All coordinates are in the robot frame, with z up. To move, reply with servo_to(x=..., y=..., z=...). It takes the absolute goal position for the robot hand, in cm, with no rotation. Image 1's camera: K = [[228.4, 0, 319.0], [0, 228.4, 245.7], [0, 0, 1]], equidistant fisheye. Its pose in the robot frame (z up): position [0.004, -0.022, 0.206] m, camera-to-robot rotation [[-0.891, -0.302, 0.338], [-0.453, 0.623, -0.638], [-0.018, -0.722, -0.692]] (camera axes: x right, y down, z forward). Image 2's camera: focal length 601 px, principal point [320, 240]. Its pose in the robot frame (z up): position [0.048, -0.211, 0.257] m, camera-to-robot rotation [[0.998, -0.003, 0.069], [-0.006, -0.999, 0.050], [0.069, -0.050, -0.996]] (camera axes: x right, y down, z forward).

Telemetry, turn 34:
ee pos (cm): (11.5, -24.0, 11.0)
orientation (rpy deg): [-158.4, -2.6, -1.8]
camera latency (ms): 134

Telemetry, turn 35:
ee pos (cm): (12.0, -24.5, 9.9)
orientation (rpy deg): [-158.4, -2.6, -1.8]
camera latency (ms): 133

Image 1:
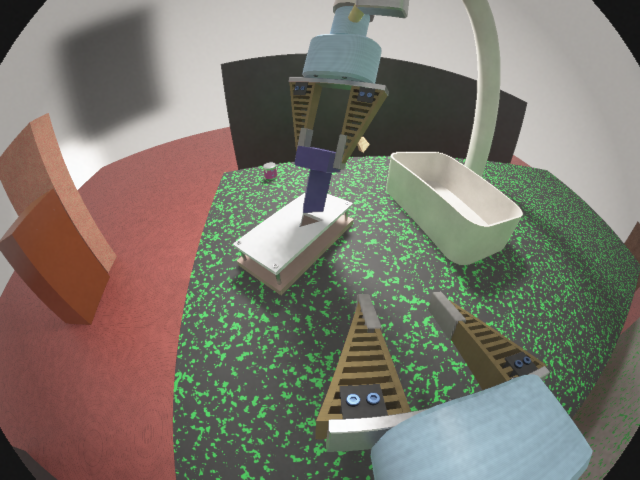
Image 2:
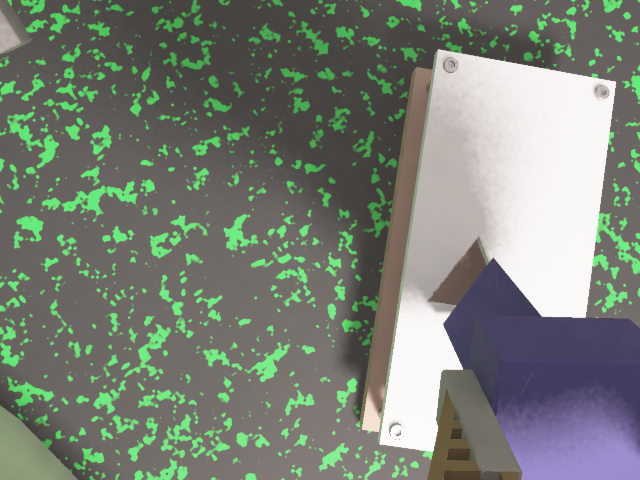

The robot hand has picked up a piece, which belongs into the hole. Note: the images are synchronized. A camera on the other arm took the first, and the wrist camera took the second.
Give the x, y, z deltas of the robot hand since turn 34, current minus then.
(0.5, -0.5, -1.1)
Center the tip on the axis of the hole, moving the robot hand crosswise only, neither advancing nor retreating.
servo_to(x=11.8, y=-23.8, z=9.9)
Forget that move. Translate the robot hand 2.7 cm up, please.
servo_to(x=12.0, y=-24.5, z=12.6)
